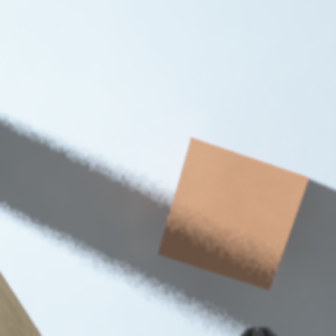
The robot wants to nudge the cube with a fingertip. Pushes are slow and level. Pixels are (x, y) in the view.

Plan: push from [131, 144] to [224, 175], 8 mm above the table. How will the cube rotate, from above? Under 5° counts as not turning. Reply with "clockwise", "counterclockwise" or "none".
clockwise
